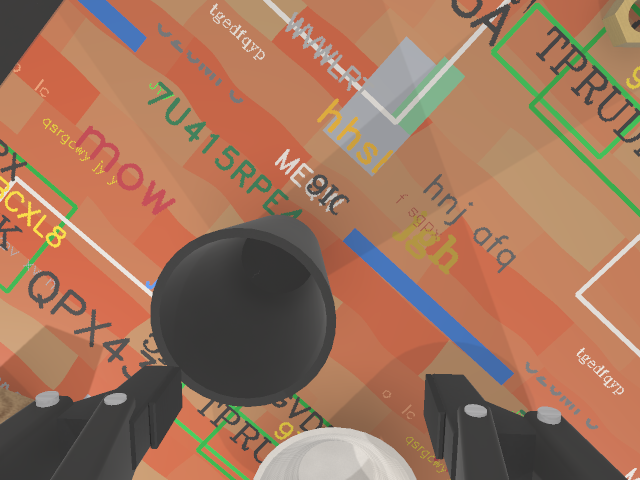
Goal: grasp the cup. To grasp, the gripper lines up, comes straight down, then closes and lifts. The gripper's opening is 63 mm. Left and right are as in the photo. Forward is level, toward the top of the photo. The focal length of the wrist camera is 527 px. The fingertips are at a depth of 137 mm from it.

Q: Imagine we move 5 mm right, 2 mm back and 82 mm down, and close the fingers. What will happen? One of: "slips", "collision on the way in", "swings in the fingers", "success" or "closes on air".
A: success

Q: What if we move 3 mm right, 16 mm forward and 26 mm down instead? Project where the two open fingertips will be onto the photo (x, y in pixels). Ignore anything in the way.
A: (215, 300) and (423, 305)

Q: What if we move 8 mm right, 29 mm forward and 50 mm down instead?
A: (245, 242) and (429, 245)
